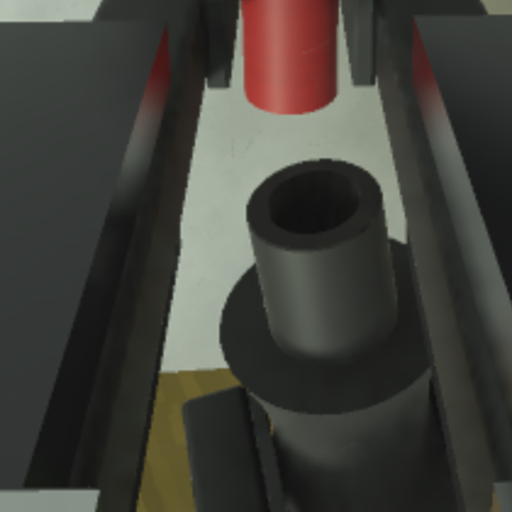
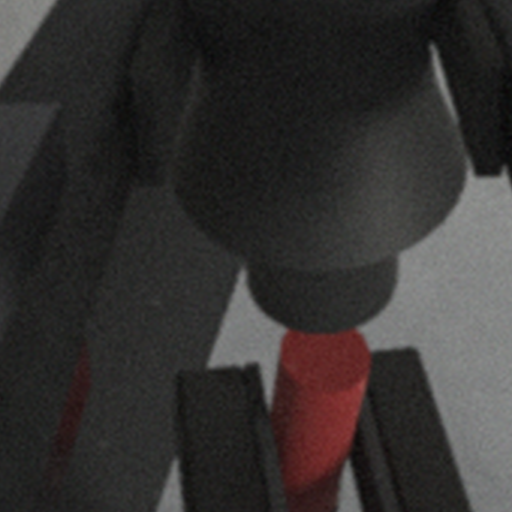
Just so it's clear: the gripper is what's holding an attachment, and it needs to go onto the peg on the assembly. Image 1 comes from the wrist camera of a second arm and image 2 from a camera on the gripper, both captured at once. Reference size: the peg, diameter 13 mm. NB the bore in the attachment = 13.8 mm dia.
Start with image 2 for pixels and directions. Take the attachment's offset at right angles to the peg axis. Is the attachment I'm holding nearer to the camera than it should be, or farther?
It's nearer than it should be.
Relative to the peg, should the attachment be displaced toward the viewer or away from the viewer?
Away from the viewer
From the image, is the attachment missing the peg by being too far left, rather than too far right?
Yes
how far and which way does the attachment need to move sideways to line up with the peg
2.6 mm right
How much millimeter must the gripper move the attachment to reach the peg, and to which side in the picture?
2.6 mm to the right
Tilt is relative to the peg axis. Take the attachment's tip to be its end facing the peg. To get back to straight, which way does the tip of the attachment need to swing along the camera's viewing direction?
Toward the camera
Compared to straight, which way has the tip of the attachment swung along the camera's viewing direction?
Away from the camera
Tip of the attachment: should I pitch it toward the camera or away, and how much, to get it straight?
Toward, 2°
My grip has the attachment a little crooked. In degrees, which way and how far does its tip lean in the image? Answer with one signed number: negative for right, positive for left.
-8°
